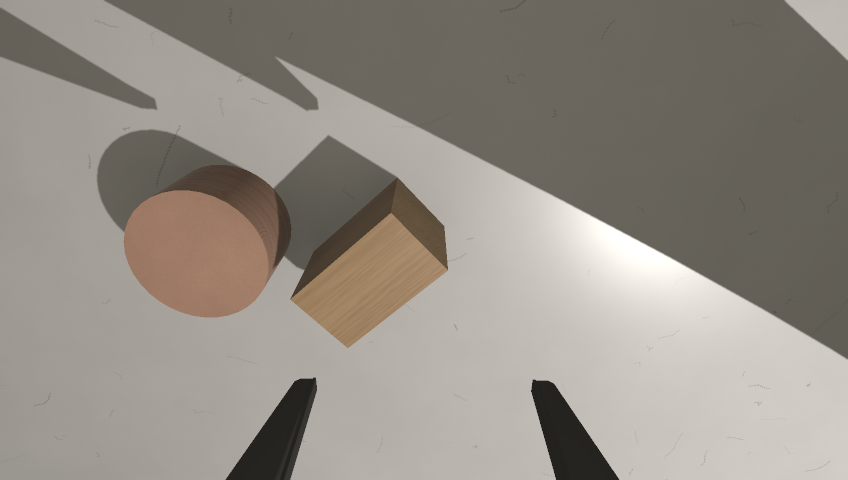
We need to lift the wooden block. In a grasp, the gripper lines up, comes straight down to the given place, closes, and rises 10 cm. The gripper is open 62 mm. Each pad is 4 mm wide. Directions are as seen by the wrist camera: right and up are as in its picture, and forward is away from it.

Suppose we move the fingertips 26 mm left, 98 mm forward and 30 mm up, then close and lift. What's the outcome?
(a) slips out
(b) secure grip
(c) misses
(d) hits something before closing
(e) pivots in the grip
b

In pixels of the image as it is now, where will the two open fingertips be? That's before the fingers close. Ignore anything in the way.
[309, 262] and [435, 263]

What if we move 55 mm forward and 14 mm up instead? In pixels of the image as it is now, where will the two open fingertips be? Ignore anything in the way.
[347, 306] and [500, 307]

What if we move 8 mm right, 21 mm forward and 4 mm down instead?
[354, 377] and [540, 378]

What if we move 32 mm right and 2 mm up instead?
[428, 377] and [643, 378]

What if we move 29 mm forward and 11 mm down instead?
[335, 389] and [512, 390]
